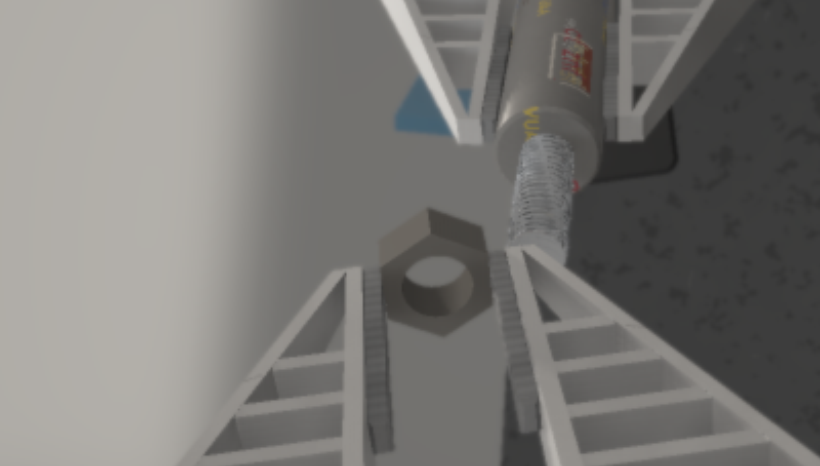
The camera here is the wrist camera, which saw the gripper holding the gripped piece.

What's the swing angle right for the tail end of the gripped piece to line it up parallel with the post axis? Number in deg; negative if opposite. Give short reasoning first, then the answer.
Leading end at (433, 257)
10 mm back along its center line: (439, 301)
If it were straight, that would be at (422, 310)
The difference has a component of 15.7 px right
At about 8.52 px/mm, that's 15.7 / 8.52 = 1.8 mm
Its tail end leans asin(1.8 / 10) = 10° that way, so its leading end points left
So: -10
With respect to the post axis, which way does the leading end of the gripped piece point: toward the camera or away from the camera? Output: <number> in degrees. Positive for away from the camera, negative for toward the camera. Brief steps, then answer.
Leading end at (433, 257)
10 mm back along its center line: (439, 301)
If it were straight, that would be at (422, 310)
The difference has a component of 9.7 px toward the camera
At about 6.42 px/mm, that's 9.7 / 6.42 = 1.5 mm
Its tail end leans asin(1.5 / 10) = 9° that way, so its leading end points away from the camera
So: 9
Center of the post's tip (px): (536, 256)
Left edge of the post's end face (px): (506, 251)
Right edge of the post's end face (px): (566, 261)
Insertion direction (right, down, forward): [0.08, -0.61, 0.79]
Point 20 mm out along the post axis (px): (524, 364)
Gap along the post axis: 3.5 mm
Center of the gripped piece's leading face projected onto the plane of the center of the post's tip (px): (437, 240)
